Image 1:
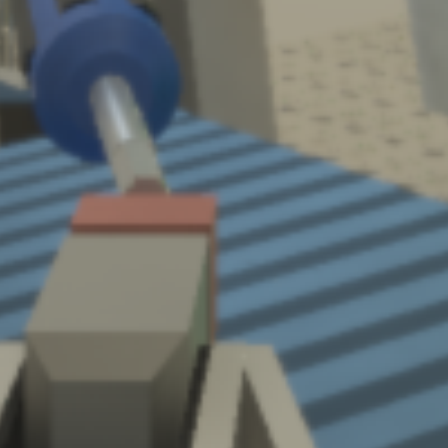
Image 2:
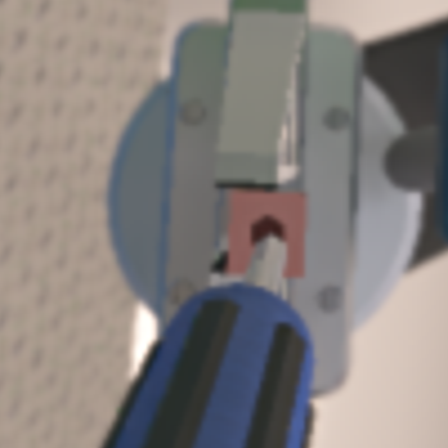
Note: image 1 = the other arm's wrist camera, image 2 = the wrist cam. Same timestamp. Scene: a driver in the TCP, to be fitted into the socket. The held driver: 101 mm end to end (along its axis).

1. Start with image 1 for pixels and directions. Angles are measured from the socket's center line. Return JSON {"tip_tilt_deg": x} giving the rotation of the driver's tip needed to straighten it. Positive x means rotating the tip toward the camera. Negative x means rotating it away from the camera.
{"tip_tilt_deg": -7}
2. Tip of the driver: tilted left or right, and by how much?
Right by 11°
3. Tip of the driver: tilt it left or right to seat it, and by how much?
Left by 11°
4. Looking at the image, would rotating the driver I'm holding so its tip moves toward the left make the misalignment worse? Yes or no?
No
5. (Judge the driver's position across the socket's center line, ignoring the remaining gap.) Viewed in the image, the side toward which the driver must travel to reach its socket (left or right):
Right
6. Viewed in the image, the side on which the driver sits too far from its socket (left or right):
Left
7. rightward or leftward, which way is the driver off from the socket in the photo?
leftward
